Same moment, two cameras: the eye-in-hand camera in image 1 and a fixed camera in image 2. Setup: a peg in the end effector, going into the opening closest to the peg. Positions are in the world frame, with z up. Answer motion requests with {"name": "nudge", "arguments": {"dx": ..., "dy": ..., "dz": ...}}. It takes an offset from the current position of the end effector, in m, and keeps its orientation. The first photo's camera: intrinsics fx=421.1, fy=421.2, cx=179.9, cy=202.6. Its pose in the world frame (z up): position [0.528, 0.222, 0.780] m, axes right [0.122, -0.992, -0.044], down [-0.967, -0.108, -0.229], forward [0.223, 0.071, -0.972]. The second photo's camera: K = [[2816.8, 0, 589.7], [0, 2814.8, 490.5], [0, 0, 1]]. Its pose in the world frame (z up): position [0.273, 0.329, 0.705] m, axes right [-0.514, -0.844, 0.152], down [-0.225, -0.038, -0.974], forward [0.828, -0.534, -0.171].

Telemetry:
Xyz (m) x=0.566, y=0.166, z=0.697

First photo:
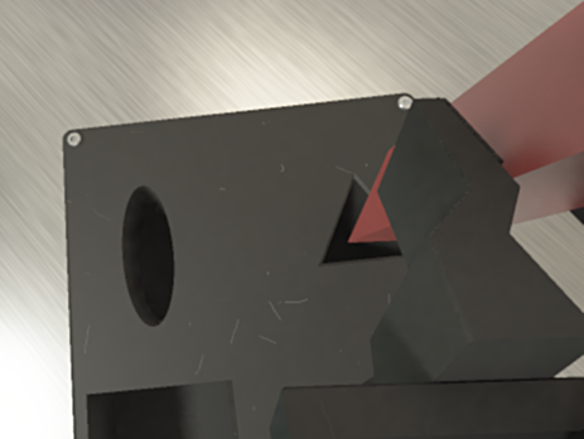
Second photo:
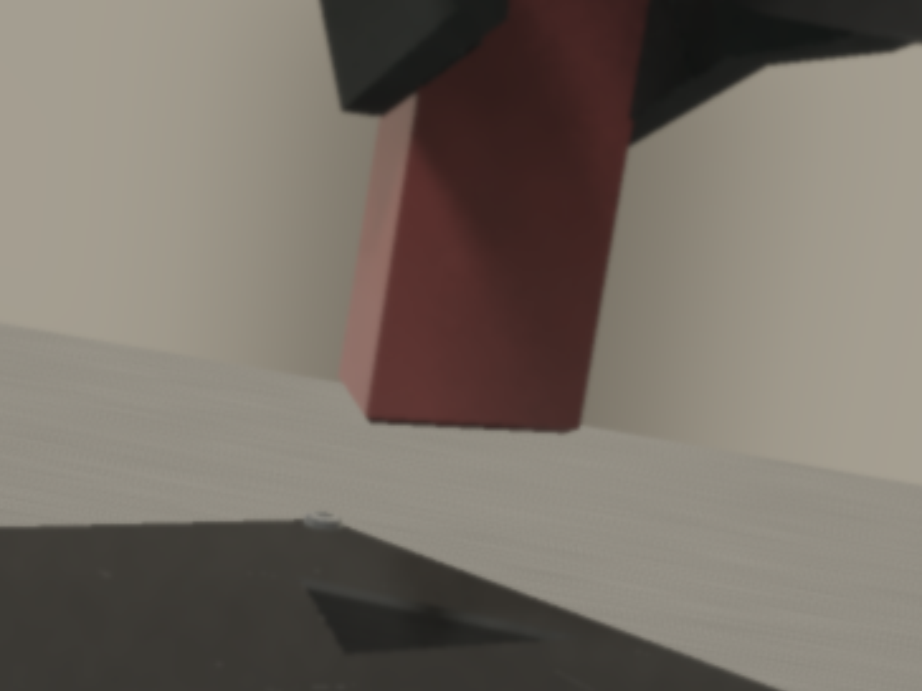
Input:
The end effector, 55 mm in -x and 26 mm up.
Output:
{"name": "nudge", "arguments": {"dx": -0.055, "dy": 0.000, "dz": 0.026}}
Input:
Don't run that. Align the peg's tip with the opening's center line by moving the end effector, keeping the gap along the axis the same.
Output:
{"name": "nudge", "arguments": {"dx": -0.002, "dy": 0.000, "dz": 0.000}}
